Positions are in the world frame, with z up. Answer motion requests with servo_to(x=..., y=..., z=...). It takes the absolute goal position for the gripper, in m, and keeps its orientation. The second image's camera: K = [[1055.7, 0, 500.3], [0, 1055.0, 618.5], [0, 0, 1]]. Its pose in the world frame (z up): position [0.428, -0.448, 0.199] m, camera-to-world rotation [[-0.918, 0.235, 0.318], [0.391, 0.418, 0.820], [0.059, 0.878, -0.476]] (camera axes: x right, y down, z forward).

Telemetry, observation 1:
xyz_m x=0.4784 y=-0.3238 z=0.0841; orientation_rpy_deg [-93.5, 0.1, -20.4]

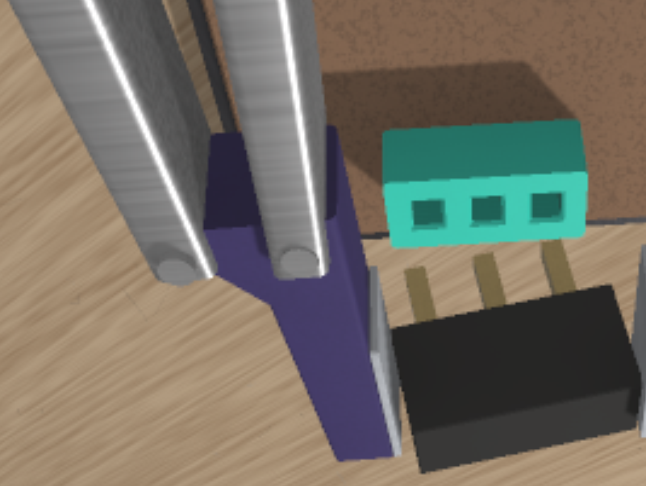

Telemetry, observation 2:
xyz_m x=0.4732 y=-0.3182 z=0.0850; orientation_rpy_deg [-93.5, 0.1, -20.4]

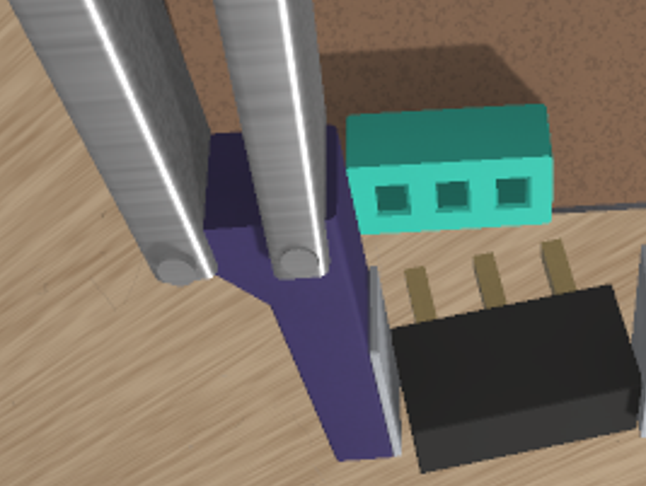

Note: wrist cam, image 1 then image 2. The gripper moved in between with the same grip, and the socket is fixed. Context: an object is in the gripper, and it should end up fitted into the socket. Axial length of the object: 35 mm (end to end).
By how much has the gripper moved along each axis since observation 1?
x=-0.0052 y=0.0056 z=0.0009
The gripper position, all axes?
x=0.4732 y=-0.3182 z=0.0850
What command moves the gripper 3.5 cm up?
servo_to(x=0.4732, y=-0.3182, z=0.1200)
